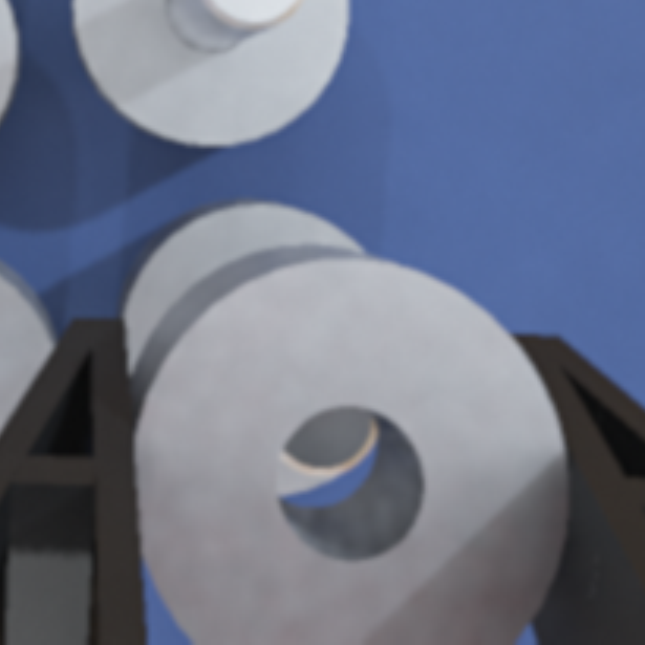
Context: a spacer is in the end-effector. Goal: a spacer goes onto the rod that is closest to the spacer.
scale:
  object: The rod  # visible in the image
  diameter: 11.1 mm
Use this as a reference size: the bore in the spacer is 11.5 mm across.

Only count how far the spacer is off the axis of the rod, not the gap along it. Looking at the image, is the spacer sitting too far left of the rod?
Yes
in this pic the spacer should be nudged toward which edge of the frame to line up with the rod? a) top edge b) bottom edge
a
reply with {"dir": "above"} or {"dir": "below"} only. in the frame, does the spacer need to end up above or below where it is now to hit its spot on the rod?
{"dir": "above"}
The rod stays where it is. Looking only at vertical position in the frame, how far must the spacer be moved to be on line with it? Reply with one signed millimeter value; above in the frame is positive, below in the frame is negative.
+1 mm
